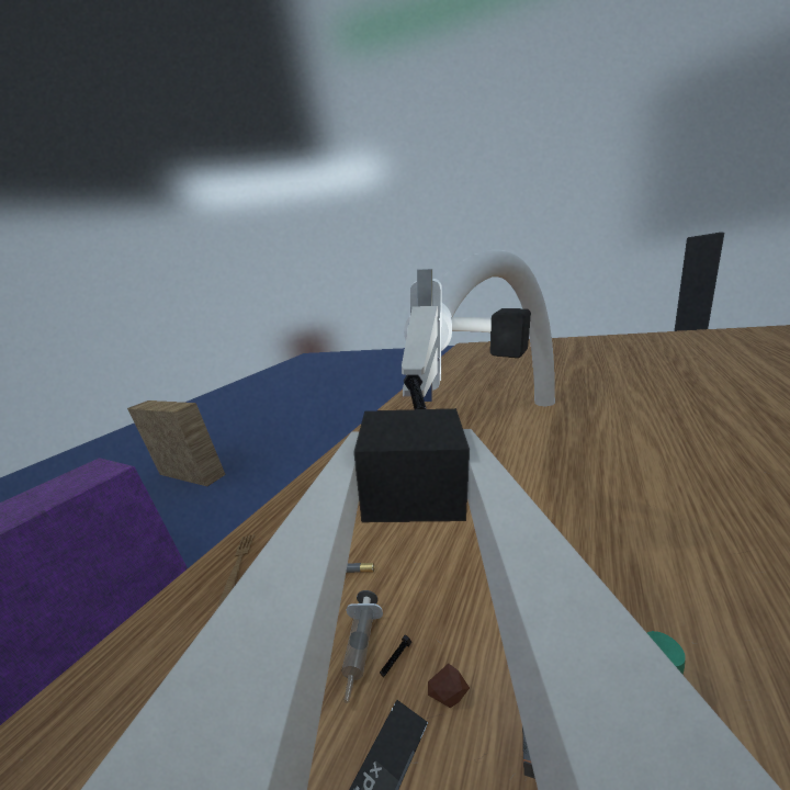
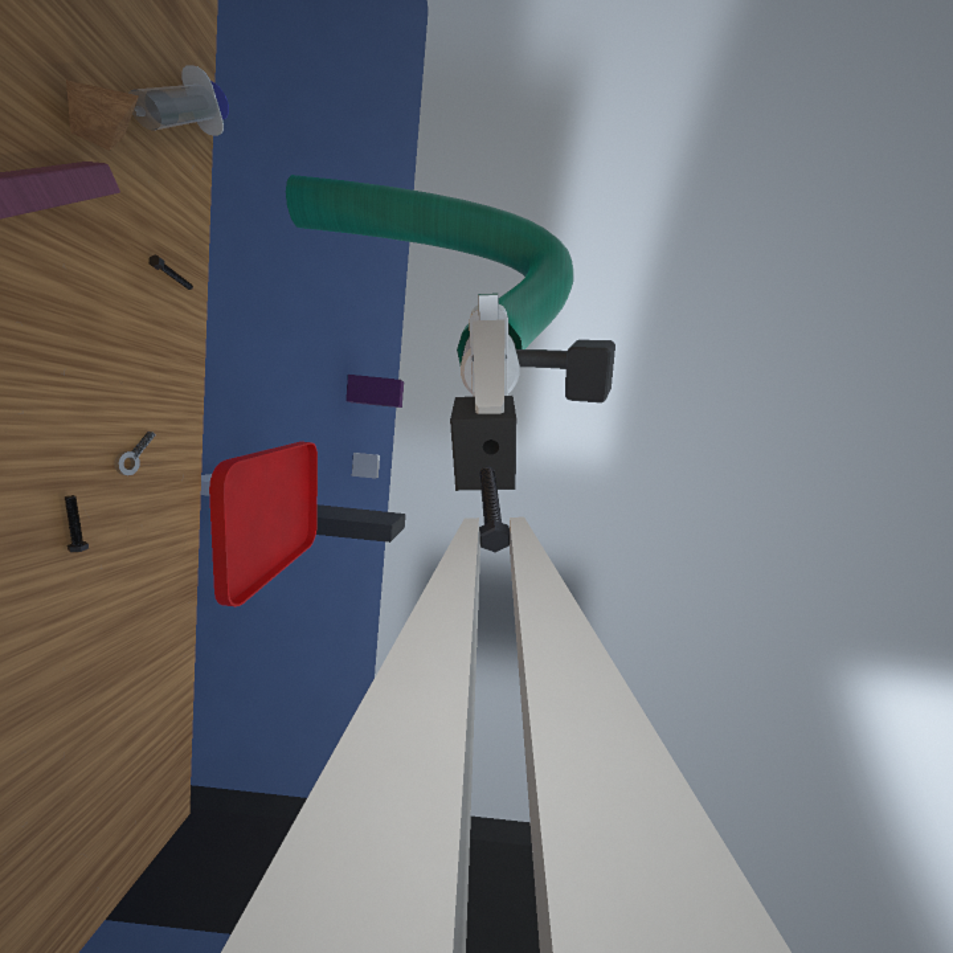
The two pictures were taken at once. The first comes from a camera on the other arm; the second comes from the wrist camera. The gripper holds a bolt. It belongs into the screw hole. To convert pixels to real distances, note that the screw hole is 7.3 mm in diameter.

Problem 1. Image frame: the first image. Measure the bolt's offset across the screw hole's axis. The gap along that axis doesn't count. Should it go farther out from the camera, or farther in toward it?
Farther in toward the camera, 1.6 mm.
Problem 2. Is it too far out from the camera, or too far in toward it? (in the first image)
Too far out from the camera, 1.6 mm.
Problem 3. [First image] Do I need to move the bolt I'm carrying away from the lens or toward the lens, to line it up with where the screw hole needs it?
I need to move it toward the lens.
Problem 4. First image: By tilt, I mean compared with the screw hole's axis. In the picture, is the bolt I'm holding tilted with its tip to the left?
No
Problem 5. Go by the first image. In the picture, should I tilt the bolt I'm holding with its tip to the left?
Yes
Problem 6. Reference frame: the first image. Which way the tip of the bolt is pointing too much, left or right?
It points too much to the right.
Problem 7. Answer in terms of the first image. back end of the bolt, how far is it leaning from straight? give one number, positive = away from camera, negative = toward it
-4°
